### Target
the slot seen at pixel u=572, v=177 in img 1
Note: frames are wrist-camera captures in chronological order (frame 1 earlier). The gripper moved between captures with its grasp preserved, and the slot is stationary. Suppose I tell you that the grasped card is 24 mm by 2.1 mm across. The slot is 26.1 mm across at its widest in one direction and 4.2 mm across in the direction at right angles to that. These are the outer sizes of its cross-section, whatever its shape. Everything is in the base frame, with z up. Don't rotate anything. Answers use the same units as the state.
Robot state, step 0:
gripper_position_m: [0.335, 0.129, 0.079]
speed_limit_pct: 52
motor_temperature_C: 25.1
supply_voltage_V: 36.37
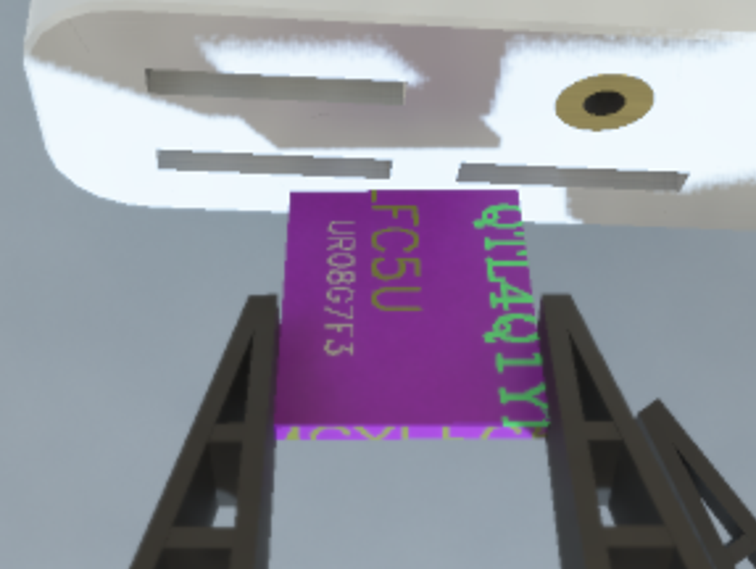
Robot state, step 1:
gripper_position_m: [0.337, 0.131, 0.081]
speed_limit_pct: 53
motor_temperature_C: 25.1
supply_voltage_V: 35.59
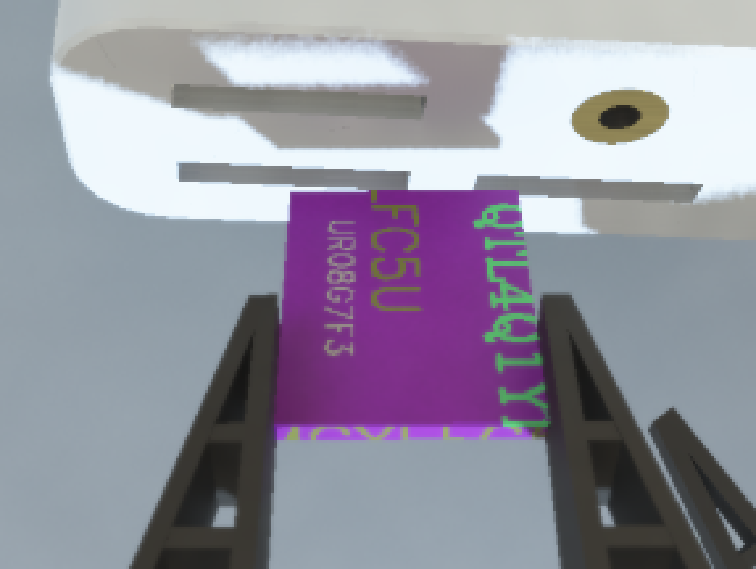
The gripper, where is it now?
[0.337, 0.131, 0.081]
